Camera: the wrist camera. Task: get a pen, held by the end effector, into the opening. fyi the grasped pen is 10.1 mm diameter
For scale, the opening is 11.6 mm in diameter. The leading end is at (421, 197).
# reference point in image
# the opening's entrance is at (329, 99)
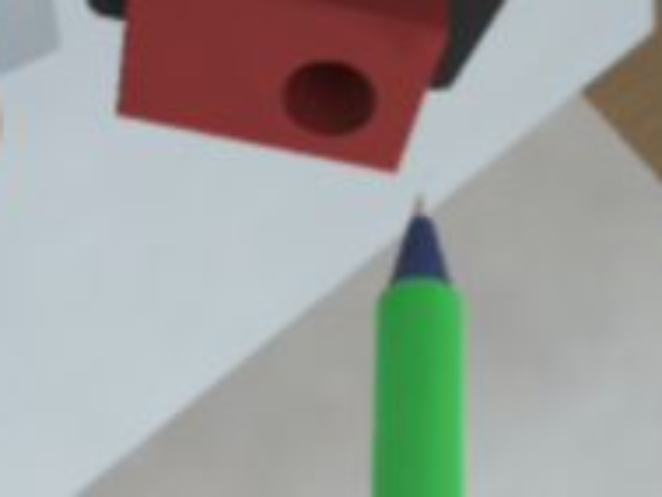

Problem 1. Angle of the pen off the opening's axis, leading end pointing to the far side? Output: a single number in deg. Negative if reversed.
0
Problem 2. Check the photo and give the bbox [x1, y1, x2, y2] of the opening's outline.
[281, 60, 376, 136]
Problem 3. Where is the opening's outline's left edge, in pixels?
(281, 98)
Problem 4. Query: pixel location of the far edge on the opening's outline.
(329, 136)
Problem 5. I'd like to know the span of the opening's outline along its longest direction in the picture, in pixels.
96 px
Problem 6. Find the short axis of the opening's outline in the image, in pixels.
76 px
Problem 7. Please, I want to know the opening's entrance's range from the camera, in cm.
18.6 cm
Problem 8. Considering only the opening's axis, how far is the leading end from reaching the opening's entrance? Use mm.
14.1 mm
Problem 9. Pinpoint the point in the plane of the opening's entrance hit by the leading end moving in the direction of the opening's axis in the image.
(422, 104)
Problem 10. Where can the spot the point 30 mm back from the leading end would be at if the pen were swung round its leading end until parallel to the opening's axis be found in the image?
(418, 414)
